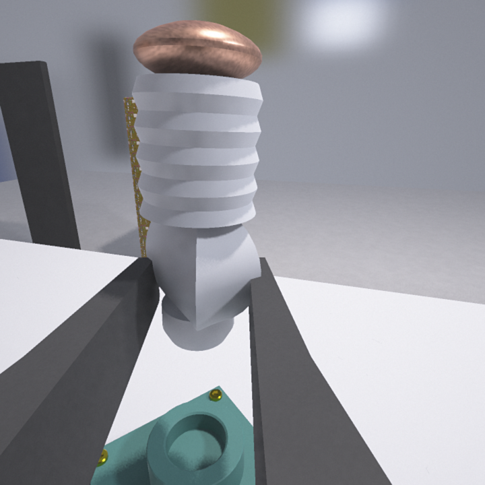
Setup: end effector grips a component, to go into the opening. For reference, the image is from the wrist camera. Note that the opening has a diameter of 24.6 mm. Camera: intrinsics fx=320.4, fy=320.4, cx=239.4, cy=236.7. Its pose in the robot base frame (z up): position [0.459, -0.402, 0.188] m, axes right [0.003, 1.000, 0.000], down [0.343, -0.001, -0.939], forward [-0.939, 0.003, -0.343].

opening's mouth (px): (196, 438)
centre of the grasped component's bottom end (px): (198, 331)
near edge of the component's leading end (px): (200, 351)
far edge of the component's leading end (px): (197, 315)
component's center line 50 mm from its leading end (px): (198, 187)
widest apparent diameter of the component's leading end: 57 px
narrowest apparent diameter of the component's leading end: 35 px
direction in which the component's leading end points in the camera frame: [-0.05, 0.94, 0.34]
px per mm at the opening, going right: 2.5
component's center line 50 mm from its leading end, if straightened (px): (191, 186)
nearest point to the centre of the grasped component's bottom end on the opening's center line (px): (188, 326)
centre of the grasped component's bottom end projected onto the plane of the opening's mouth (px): (204, 445)
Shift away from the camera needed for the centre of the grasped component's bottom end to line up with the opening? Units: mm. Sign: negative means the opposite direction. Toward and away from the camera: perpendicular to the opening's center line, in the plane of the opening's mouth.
3
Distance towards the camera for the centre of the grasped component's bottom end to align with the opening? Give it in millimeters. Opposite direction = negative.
-3
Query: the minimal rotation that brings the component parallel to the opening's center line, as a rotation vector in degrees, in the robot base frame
[3, 0, 0]
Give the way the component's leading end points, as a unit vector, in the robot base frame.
[0.00, -0.05, -1.00]
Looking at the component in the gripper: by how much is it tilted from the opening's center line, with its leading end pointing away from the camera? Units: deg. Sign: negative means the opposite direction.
0
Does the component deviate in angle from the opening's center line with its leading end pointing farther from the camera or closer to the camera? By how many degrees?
0°
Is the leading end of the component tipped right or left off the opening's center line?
left
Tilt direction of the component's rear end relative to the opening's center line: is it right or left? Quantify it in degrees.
right, 3°
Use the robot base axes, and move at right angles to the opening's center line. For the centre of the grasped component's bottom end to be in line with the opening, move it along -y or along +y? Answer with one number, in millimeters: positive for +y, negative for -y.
-4
